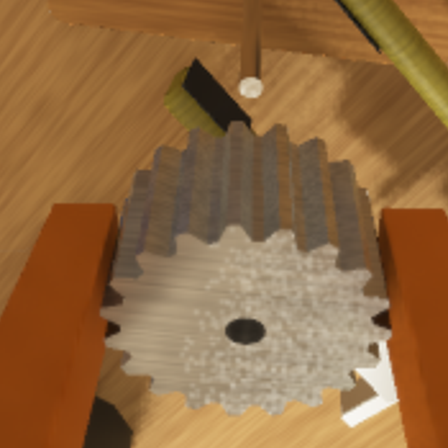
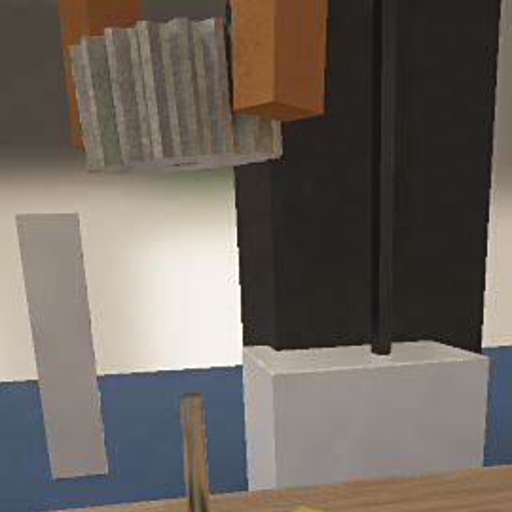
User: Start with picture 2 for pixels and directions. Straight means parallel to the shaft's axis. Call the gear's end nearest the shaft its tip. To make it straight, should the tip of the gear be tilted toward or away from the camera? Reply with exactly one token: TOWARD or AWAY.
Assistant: TOWARD
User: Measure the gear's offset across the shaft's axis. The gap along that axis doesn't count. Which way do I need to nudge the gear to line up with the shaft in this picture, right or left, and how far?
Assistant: Left, 2.5 mm
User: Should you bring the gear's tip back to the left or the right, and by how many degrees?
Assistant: The left, 3°
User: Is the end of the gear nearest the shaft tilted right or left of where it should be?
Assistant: right
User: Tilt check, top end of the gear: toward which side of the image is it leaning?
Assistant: Left
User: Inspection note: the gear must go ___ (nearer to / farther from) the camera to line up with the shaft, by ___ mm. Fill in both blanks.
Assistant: Nearer to, 2.5 mm
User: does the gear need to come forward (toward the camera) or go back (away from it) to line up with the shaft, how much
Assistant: forward, 2.5 mm
